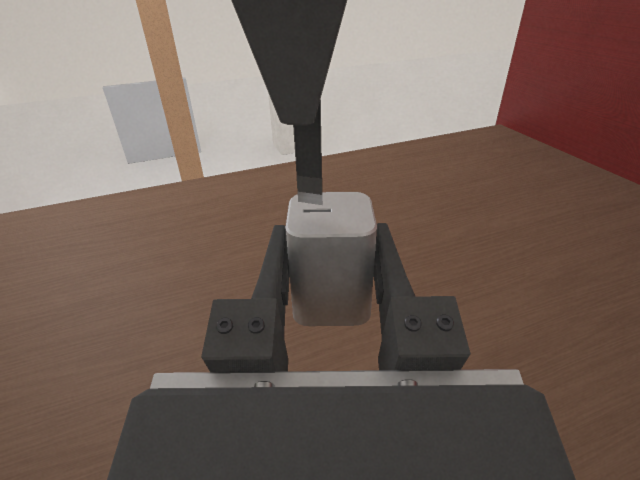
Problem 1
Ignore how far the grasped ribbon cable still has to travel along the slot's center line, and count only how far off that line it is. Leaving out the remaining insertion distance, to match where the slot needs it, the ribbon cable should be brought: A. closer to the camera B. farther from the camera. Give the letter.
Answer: B

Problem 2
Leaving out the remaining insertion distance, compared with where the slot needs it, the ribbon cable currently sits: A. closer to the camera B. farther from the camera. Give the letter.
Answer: A

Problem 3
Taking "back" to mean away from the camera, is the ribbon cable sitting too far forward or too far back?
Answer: too far forward

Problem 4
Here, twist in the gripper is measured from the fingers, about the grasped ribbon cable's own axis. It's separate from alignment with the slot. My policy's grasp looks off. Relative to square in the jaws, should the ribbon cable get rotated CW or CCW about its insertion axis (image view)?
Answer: CCW

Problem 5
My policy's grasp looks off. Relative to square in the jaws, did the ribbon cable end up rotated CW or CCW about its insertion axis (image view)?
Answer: CW

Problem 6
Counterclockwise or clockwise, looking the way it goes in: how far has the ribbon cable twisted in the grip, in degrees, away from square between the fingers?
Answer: clockwise, 10 degrees

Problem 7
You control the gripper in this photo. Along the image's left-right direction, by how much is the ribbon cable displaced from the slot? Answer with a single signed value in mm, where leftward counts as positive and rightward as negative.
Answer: +2 mm

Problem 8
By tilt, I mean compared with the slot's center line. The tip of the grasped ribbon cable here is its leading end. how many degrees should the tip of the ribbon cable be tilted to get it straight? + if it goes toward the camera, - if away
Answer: +7°

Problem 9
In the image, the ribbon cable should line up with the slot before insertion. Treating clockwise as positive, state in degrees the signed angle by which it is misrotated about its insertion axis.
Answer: +16°

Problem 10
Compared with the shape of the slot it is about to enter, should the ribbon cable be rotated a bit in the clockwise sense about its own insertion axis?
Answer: No
